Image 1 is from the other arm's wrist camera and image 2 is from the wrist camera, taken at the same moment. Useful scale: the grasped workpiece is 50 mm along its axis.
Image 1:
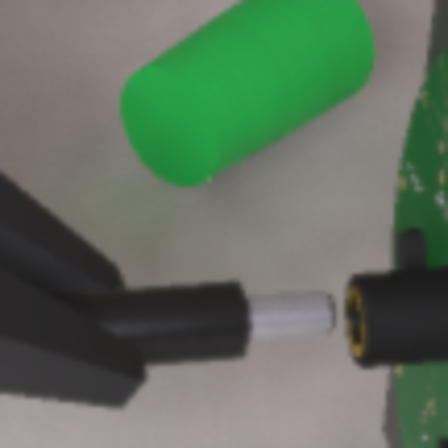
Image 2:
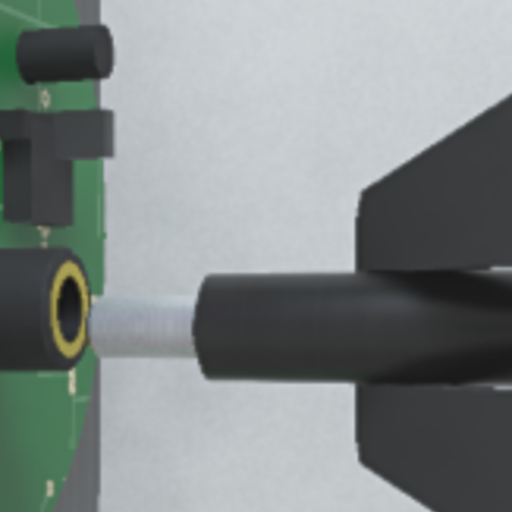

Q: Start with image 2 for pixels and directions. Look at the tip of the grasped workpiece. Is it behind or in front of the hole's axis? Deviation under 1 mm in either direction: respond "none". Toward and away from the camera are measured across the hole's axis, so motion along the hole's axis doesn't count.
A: none

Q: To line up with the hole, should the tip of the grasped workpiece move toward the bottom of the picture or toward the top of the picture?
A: Up
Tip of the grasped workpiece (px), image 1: (332, 312)
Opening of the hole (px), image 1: (355, 321)
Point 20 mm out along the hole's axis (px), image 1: (187, 335)
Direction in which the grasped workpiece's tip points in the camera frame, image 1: [0.99, -0.08, 0.09]
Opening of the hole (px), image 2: (69, 309)
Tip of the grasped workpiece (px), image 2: (92, 327)
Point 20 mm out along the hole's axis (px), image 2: (288, 309)
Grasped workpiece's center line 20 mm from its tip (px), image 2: (314, 327)
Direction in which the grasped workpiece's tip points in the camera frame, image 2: [-0.91, 0.00, 0.41]
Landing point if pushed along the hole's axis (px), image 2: (67, 327)
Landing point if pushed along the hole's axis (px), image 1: (352, 311)

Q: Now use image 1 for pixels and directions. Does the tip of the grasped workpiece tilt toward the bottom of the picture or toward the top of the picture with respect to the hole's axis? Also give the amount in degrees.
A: 0.4 degrees down
